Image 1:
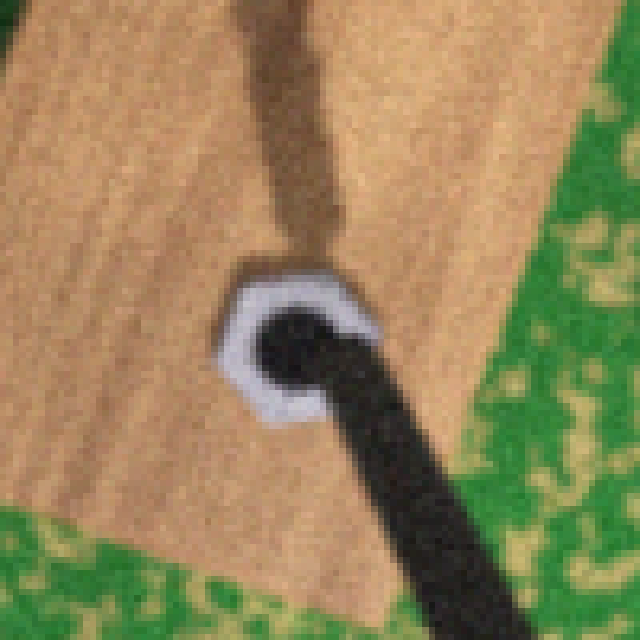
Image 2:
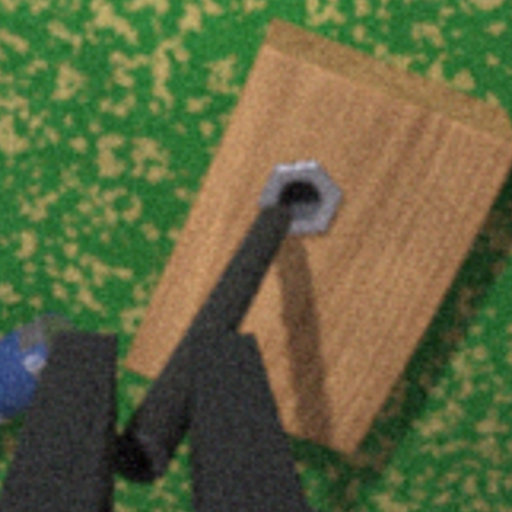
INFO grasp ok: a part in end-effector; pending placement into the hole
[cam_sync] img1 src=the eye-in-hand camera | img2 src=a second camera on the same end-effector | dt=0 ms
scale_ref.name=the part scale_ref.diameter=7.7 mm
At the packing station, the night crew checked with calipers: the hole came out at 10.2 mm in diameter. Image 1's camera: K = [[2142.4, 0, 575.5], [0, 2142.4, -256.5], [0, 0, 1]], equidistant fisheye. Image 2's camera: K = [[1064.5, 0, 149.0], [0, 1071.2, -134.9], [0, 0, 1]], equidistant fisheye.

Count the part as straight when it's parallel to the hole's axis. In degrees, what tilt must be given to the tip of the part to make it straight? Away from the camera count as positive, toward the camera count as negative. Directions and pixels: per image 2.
-5.9°
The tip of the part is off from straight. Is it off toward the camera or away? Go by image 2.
away
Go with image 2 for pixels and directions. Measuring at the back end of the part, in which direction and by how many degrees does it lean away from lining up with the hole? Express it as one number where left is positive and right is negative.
+5.8°
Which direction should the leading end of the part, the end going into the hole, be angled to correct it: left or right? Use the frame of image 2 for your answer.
left
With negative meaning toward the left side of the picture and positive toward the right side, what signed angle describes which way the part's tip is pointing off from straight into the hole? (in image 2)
+5.8°
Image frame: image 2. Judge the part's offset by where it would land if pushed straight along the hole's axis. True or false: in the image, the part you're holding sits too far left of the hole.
True
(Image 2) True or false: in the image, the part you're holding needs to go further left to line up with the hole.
False
